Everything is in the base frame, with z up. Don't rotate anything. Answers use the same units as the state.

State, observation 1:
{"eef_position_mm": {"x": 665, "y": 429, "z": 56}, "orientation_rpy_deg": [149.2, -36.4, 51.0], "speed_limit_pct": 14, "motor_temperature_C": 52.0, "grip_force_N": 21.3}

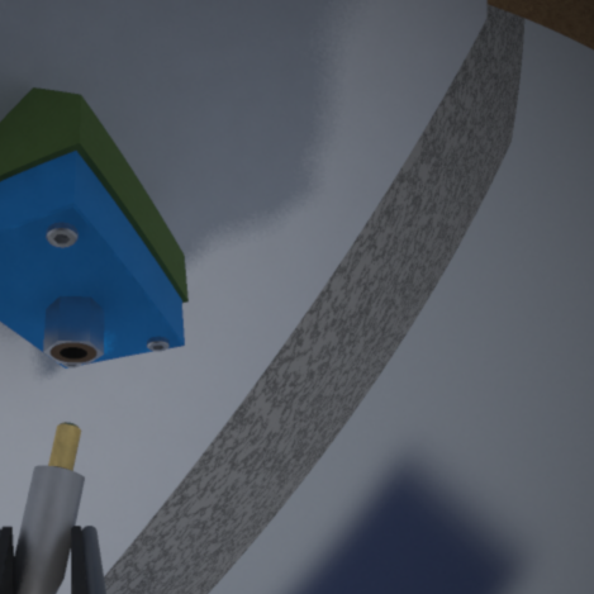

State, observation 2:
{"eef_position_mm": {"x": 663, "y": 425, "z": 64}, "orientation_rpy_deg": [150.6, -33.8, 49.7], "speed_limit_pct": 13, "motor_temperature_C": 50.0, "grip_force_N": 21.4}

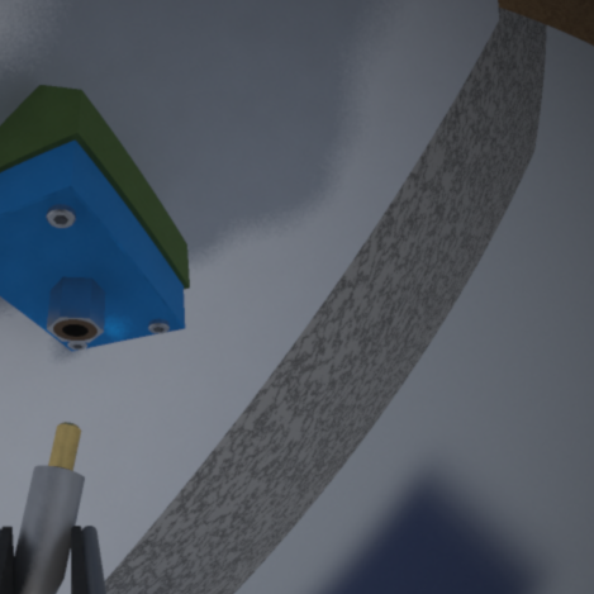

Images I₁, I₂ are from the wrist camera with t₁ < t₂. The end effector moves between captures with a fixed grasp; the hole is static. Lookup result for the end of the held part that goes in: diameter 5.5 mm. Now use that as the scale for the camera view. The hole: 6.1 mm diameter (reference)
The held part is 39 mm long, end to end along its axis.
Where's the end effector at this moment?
{"x": 663, "y": 425, "z": 64}
